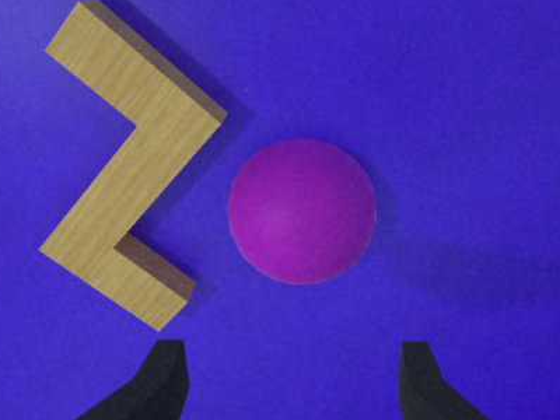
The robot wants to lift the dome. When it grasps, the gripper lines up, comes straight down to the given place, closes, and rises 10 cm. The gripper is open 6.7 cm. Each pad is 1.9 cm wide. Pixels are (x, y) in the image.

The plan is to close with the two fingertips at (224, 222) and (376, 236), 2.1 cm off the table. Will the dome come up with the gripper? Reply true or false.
false
